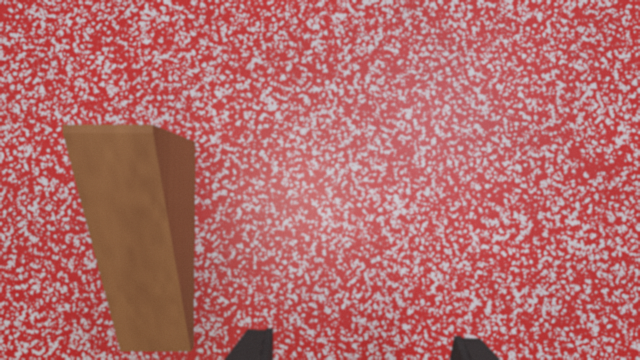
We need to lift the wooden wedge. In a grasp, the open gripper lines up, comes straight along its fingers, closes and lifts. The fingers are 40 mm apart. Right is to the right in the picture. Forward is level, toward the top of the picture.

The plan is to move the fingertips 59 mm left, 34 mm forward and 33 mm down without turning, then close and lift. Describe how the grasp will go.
It's held firmly, and lifts cleanly.

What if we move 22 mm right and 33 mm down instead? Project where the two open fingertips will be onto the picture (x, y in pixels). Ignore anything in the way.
(357, 303) and (488, 308)
